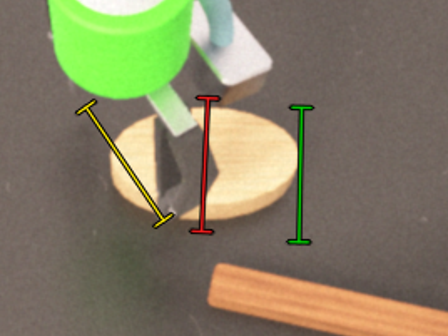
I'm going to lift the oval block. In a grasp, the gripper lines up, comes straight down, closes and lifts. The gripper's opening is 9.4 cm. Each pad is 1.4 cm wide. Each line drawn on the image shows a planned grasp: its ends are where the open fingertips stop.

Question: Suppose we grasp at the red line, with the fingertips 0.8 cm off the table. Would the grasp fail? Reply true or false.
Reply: false
